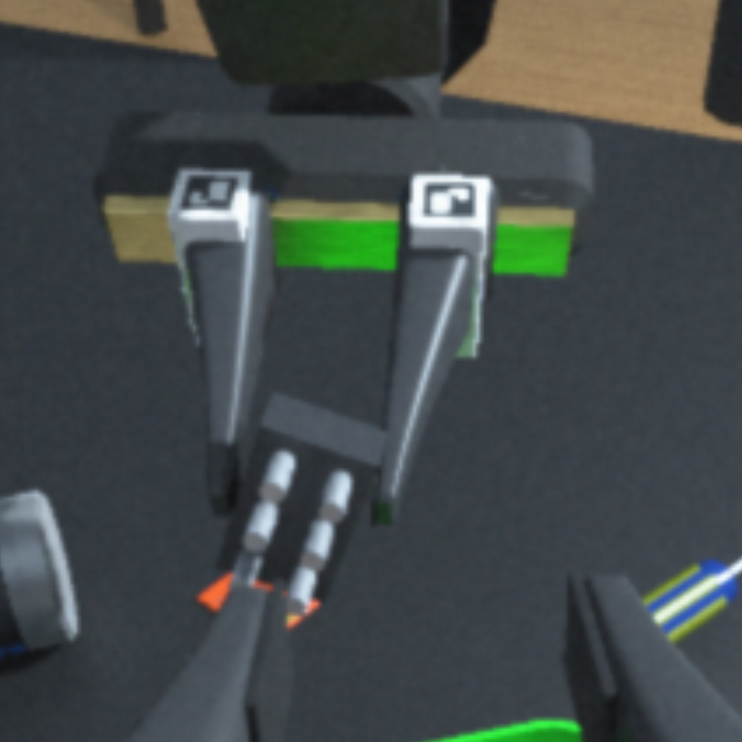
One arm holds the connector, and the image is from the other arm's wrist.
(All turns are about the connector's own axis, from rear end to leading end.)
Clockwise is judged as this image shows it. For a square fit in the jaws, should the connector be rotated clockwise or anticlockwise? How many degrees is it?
Anticlockwise, 18.2 deg
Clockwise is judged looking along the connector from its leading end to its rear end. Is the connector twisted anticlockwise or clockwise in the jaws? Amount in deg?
Clockwise, 18.2 deg
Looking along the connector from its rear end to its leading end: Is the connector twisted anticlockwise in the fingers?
Yes
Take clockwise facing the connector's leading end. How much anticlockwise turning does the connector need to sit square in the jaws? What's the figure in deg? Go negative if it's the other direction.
18.2
